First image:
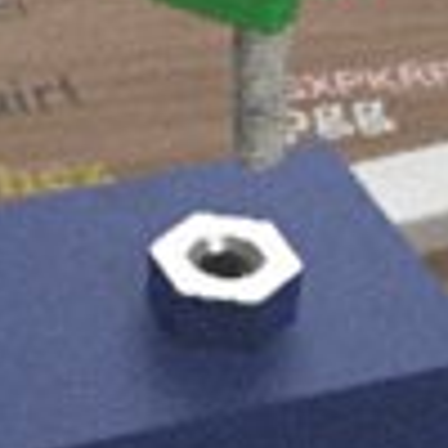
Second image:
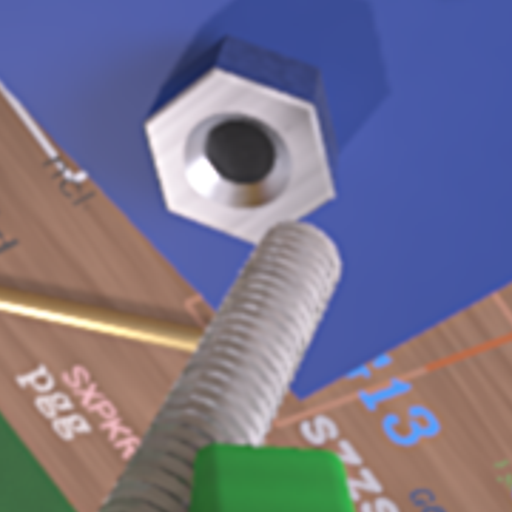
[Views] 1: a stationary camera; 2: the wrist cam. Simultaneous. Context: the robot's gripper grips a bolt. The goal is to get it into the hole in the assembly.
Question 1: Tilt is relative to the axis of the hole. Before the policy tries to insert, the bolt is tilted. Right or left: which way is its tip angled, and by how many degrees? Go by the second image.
Right, 12 degrees
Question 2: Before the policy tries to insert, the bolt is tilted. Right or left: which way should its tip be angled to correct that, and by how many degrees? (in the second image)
Left, 12 degrees
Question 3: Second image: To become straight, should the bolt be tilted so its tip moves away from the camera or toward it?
It should be tilted so its tip moves away from the camera.
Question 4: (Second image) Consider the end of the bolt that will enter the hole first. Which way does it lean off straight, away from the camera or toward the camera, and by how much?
Toward the camera, 2°
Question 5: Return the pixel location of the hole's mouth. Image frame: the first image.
(226, 257)
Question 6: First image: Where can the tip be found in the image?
(258, 151)
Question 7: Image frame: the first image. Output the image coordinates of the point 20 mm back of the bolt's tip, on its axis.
(259, 52)
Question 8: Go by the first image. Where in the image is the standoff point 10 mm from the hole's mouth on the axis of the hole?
(231, 200)
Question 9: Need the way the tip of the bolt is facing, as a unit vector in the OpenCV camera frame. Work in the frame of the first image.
[0.04, 0.65, 0.76]
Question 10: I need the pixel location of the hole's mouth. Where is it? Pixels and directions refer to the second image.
(236, 161)
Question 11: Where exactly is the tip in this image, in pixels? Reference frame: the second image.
(300, 254)
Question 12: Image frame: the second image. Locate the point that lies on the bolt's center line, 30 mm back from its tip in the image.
(176, 491)
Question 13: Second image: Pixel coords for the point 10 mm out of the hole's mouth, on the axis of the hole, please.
(222, 212)
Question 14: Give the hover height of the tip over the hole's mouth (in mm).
13.7 mm
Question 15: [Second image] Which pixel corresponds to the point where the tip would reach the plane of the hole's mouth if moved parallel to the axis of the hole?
(311, 178)
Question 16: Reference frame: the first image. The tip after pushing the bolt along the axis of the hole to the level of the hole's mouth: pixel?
(250, 228)
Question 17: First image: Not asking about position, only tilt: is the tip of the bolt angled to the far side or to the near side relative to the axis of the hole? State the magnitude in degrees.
far side, 12 degrees
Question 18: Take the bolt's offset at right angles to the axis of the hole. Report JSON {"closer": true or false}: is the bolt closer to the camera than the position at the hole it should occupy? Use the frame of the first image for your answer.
{"closer": false}
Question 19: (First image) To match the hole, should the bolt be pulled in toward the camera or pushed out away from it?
Pulled in
